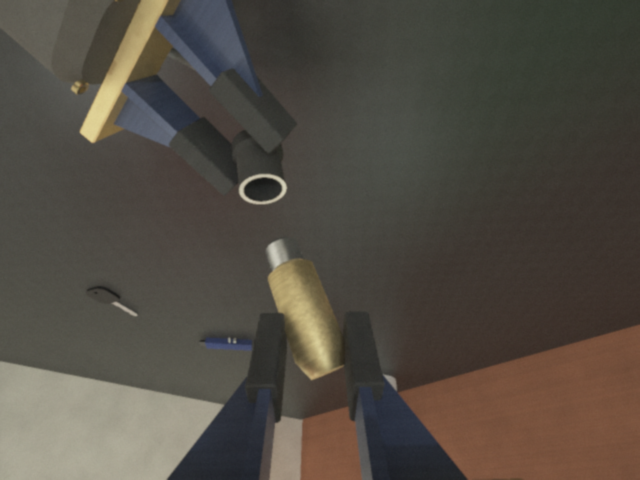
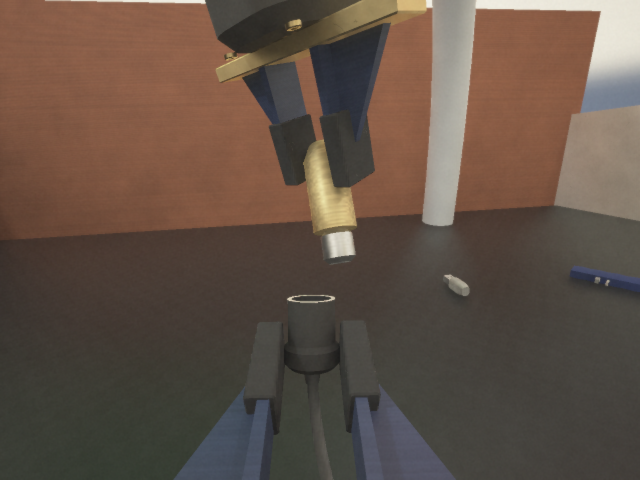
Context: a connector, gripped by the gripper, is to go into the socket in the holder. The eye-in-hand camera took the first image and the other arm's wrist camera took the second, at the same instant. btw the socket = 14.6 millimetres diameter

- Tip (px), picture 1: [280, 243]
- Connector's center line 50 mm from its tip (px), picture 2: [323, 153]
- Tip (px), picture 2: [340, 262]
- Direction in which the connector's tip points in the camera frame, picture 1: [-0.37, -0.82, 0.44]
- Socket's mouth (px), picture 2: [311, 298]
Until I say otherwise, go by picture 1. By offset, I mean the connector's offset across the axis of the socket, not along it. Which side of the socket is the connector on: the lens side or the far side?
the far side
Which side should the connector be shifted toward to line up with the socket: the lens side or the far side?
the lens side
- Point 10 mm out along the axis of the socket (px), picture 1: [266, 212]
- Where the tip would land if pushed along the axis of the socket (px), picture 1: [276, 218]
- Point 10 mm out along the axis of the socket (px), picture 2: [311, 270]
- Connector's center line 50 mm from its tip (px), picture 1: [324, 362]
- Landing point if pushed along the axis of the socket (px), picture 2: [341, 291]
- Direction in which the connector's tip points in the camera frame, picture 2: [0.15, 0.98, -0.15]
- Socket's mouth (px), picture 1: [263, 190]
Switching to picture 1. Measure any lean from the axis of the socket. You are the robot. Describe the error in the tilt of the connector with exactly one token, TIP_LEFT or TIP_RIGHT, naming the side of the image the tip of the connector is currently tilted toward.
TIP_LEFT
